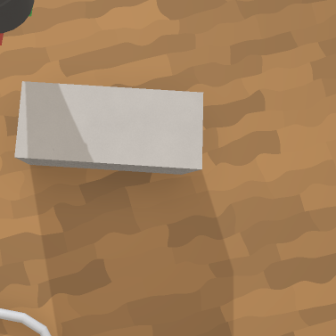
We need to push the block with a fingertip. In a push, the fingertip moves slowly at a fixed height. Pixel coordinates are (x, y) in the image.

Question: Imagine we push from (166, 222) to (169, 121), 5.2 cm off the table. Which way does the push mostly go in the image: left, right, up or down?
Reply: up

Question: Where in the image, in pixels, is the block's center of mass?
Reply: (108, 131)

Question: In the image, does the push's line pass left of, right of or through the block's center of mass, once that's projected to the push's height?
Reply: Right of it

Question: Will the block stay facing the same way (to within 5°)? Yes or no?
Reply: No
